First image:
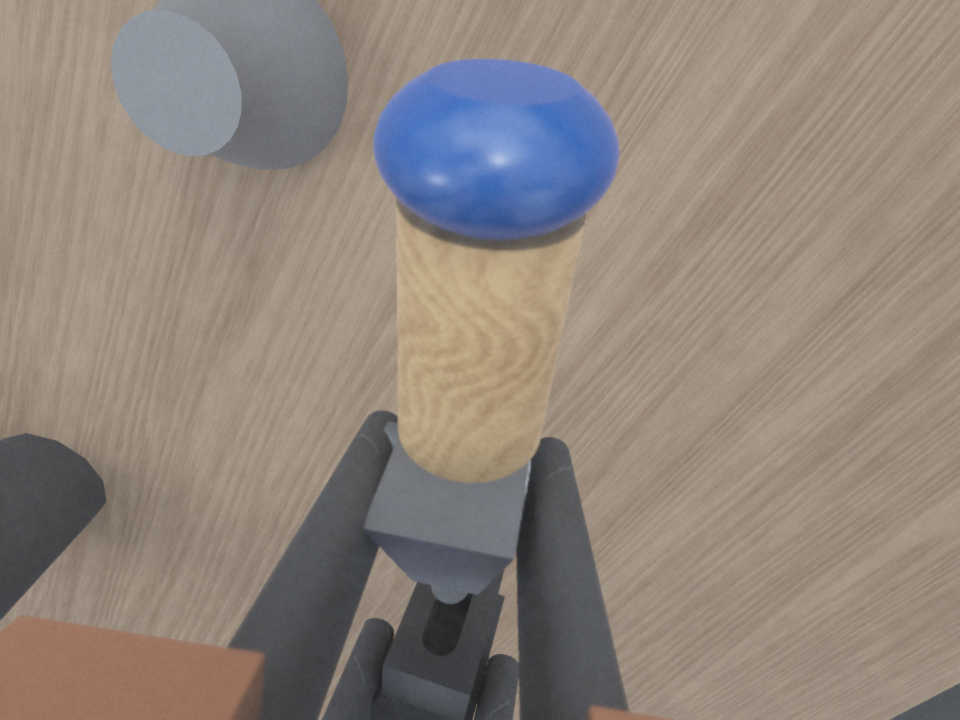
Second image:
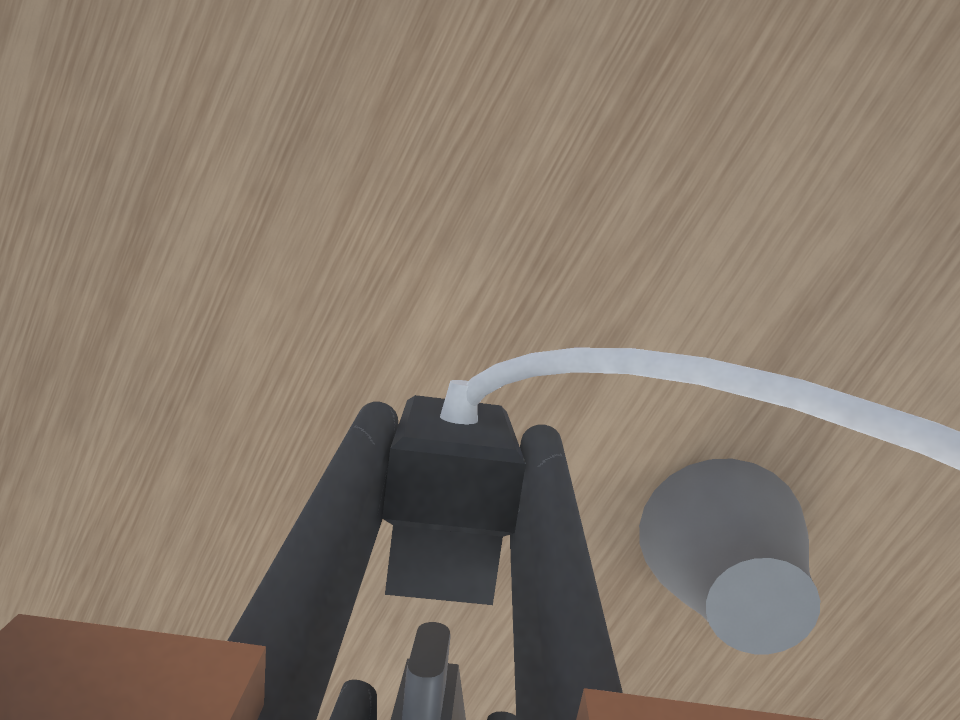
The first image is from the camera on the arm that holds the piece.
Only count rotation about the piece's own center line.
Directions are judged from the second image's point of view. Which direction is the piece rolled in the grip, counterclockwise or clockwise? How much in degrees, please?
5° counterclockwise
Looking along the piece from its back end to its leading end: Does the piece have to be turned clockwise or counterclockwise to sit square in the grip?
counterclockwise
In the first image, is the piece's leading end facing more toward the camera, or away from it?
away
